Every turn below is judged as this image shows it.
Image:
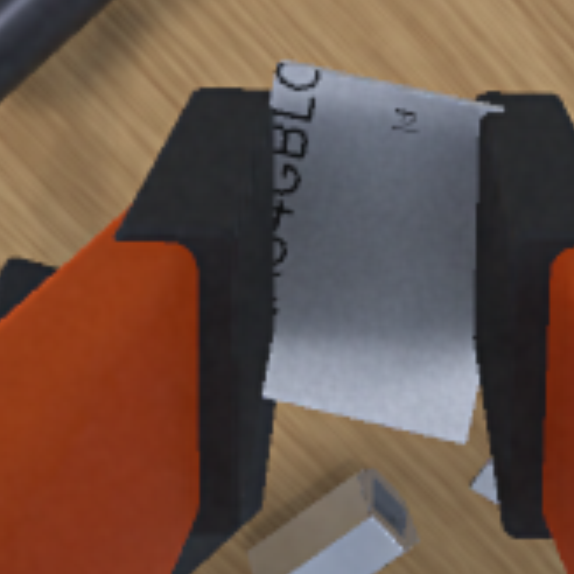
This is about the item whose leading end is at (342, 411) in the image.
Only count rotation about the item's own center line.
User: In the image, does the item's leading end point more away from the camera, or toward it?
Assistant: Away
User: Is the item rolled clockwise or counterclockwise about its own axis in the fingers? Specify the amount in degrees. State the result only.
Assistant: Clockwise, 8°
